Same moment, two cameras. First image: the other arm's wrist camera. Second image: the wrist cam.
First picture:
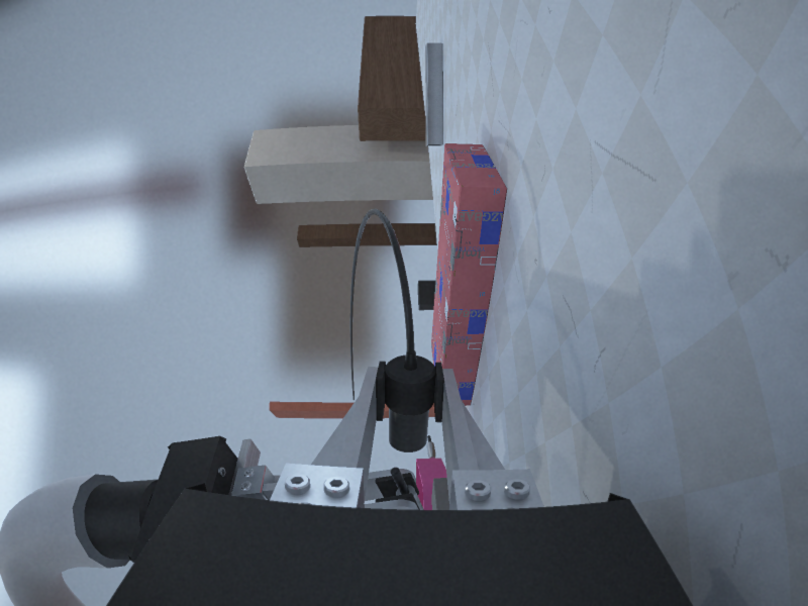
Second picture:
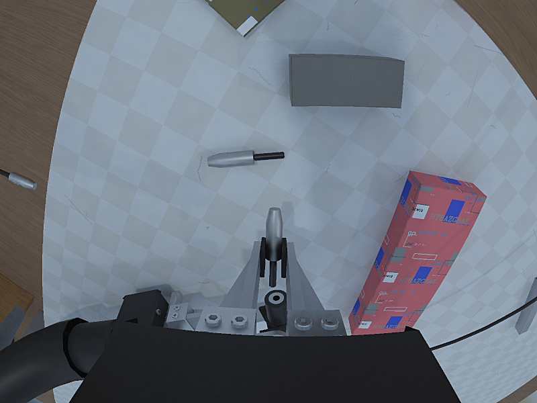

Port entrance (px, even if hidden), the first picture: (407, 440)
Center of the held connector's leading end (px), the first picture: (394, 470)
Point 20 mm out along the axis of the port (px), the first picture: (406, 474)
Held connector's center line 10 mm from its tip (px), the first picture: (400, 483)
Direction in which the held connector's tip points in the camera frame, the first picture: [-0.25, -0.81, -0.53]
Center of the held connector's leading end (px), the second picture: (272, 286)
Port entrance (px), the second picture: (276, 298)
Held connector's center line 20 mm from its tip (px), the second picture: (273, 254)
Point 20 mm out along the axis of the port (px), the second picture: (272, 275)
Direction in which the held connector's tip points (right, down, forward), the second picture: [-0.02, 0.97, 0.26]
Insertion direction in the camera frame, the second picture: [0.11, 0.85, 0.51]
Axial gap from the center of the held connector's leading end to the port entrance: 16.5 mm
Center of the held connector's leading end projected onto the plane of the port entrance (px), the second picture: (275, 304)
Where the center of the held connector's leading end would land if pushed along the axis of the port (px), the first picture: (394, 441)

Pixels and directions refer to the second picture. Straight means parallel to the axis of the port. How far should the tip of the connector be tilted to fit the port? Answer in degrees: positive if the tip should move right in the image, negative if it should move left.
+9°

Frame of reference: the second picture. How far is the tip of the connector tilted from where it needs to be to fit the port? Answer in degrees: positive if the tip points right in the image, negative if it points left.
-9°

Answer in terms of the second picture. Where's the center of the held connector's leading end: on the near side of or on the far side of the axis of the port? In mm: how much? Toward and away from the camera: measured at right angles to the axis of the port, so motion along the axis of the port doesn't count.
5.0 mm to the near side

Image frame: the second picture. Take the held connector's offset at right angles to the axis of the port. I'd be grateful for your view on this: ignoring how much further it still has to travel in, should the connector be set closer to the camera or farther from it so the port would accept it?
farther

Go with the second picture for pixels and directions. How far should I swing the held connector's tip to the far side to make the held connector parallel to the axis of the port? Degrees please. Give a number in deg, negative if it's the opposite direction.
15

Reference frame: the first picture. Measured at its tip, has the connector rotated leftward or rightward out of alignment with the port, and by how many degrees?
Leftward, 16°

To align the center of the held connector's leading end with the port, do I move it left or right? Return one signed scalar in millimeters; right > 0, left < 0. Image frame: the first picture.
5.1

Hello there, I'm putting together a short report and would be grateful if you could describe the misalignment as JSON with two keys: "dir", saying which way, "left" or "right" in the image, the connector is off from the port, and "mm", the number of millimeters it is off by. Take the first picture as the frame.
{"dir": "left", "mm": 5.1}
